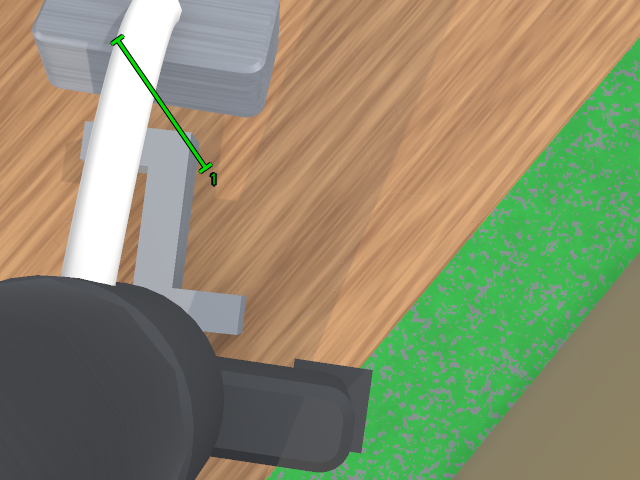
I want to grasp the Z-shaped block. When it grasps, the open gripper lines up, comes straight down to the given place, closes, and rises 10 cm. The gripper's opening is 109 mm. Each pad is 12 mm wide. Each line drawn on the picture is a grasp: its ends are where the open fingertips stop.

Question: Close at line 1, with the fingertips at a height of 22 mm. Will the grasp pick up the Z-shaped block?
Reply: No.
